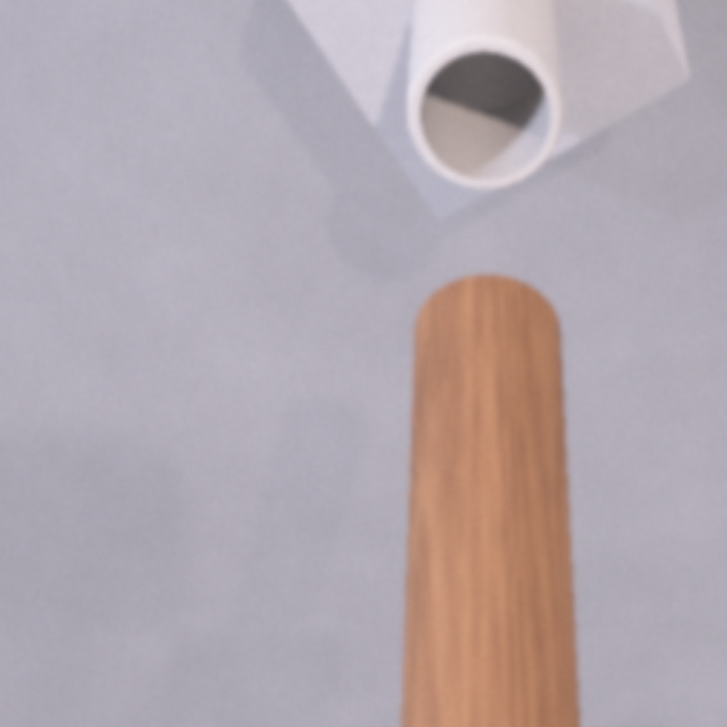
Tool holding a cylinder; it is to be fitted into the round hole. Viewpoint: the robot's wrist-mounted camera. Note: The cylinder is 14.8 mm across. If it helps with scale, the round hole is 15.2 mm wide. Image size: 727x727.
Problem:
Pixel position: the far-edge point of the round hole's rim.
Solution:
(485,180)

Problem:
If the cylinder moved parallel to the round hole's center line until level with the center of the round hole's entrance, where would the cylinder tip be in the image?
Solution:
(486,140)

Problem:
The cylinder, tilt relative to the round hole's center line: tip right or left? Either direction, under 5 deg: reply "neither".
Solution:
neither

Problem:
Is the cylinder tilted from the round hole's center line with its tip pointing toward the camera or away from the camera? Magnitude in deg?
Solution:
toward, 5 deg

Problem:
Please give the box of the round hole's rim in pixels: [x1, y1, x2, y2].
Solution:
[419, 51, 550, 179]

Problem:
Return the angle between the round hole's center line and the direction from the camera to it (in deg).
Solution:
27 deg

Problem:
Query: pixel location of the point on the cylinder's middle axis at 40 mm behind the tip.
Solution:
(490,655)

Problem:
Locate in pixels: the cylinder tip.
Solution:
(487,335)

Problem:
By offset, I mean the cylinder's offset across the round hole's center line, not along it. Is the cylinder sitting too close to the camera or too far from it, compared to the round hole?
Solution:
Too far

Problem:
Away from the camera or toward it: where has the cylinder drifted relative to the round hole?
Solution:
Away from it

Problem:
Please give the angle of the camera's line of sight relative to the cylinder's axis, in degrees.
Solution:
40 deg

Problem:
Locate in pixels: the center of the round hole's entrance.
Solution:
(485,117)
